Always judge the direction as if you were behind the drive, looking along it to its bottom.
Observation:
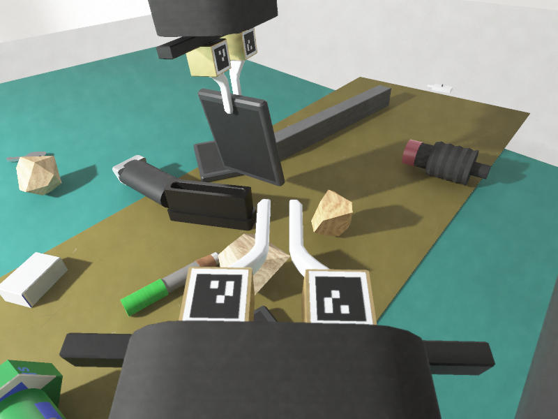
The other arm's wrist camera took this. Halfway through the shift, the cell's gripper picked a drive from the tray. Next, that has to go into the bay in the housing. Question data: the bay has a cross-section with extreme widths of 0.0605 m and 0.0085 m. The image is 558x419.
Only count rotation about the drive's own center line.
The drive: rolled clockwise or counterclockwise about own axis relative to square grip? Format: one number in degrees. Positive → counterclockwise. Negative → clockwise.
-11
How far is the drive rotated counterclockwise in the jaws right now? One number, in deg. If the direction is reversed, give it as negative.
-11
